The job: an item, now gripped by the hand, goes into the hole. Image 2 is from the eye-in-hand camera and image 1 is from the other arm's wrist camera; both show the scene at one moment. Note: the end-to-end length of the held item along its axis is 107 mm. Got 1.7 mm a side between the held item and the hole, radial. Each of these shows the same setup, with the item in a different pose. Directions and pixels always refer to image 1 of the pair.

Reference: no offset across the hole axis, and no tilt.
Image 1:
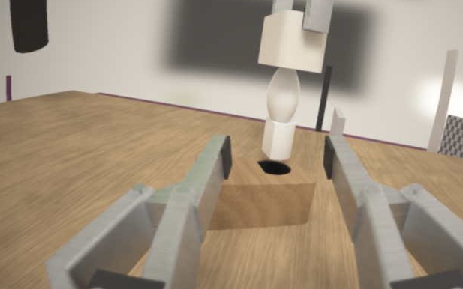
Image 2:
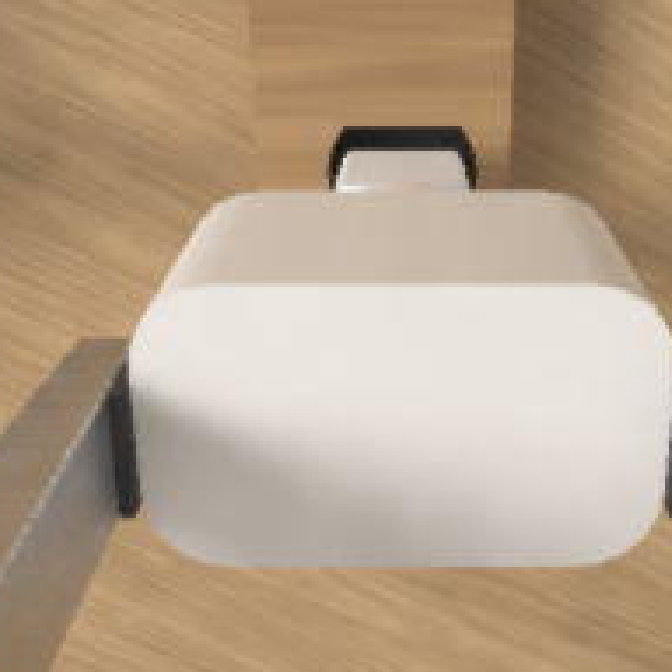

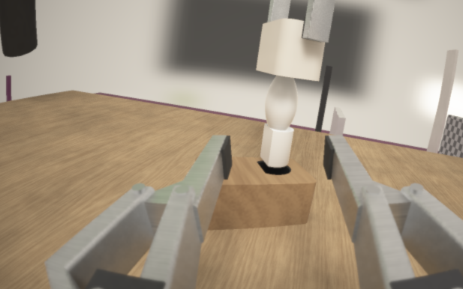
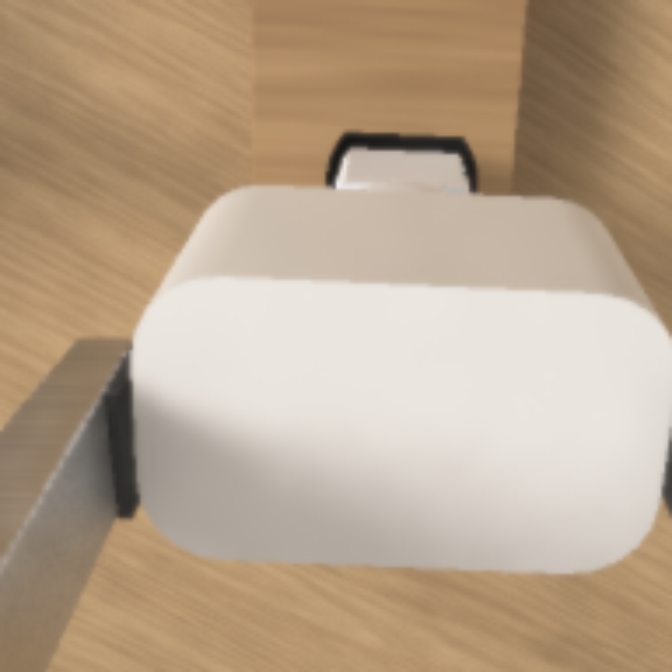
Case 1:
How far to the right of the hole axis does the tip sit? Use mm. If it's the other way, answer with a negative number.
-0.6
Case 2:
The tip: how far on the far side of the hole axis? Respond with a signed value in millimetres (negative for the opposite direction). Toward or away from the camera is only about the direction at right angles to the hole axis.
-0.2
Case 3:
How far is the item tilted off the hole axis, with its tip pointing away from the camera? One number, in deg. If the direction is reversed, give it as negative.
0
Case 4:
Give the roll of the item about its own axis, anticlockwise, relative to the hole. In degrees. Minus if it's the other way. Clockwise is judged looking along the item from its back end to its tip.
0
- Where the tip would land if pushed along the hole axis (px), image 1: (271, 167)

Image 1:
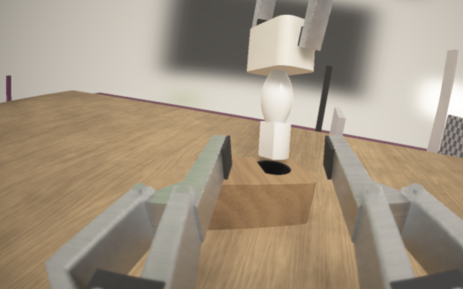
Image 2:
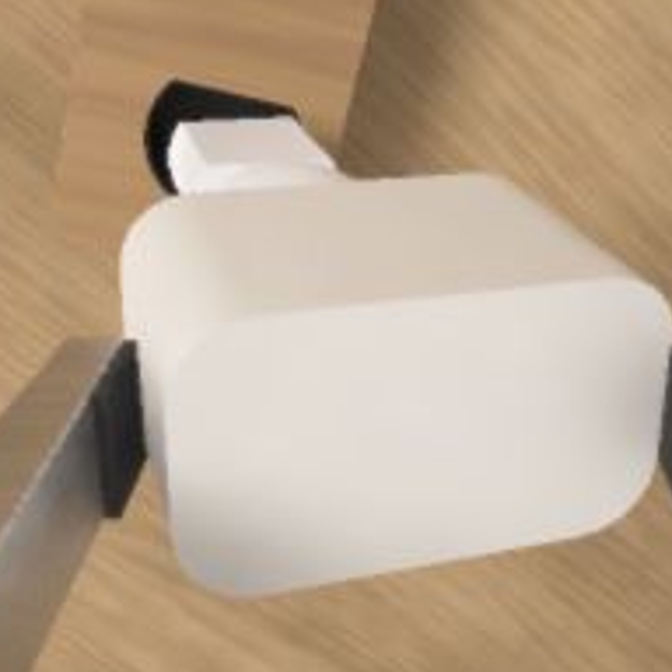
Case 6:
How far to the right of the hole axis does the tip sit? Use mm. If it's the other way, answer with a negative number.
-0.8
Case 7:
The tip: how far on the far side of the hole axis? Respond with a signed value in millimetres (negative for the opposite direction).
2.2
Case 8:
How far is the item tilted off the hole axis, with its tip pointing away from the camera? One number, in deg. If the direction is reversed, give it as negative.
-11
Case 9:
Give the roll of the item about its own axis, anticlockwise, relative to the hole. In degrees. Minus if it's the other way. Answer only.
13
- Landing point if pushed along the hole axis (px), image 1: (271, 166)

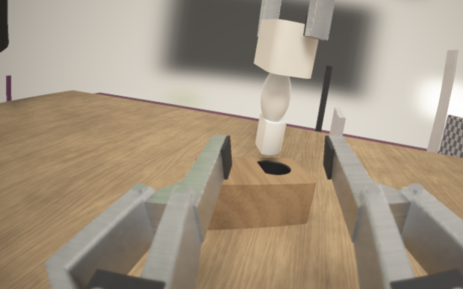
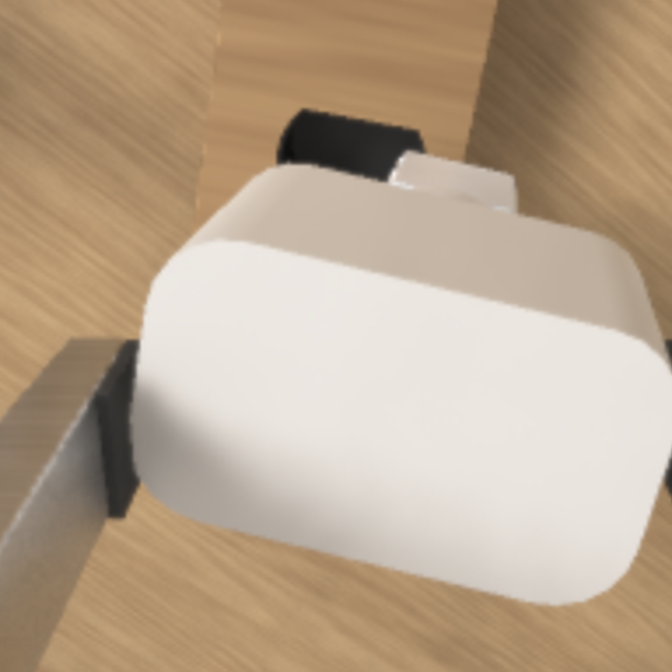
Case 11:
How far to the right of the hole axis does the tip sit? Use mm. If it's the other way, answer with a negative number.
-7.3
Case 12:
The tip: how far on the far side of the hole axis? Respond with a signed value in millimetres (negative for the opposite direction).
19.2
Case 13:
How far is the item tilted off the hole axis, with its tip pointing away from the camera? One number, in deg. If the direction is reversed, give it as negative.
5
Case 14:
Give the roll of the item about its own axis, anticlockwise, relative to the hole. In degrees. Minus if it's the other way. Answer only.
-1
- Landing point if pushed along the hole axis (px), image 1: (264, 158)

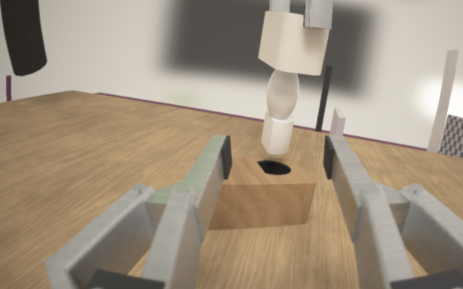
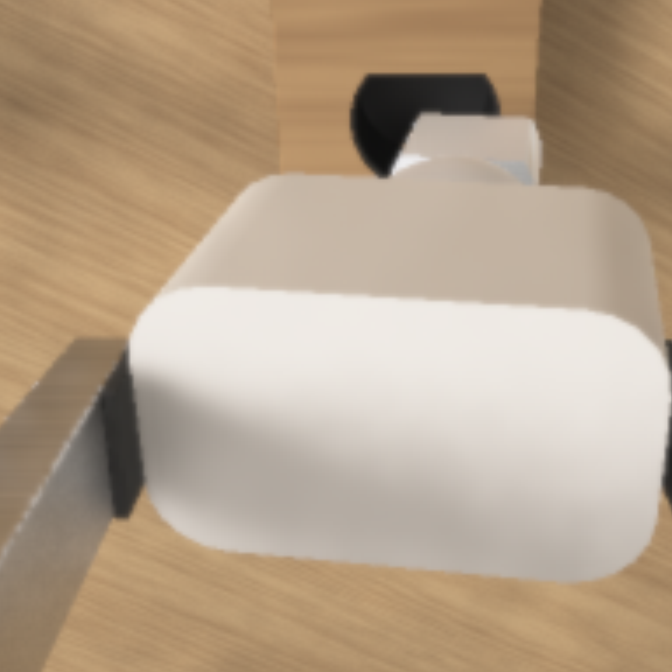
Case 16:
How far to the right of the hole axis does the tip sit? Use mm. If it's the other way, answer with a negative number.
-2.0
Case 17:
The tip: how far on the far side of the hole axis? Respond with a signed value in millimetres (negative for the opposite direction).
9.3
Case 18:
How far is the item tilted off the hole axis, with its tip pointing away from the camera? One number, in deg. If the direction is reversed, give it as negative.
8
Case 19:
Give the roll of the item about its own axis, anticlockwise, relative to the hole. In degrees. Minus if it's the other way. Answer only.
0
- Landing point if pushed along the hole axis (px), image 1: (270, 162)

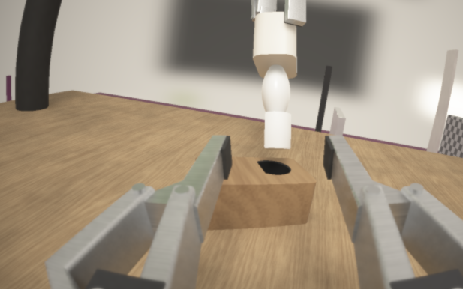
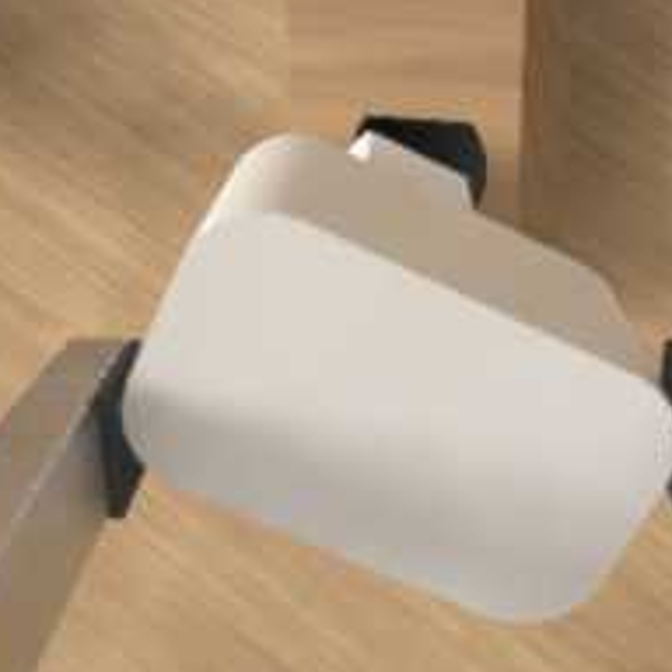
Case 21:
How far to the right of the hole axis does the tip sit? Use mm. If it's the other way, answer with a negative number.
-0.2
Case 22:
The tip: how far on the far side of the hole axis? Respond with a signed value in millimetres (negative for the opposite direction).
3.0
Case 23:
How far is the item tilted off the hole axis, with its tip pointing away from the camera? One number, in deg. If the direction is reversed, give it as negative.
-22
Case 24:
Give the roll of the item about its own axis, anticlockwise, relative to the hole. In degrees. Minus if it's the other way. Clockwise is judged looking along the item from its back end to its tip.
-26
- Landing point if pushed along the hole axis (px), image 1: (272, 165)
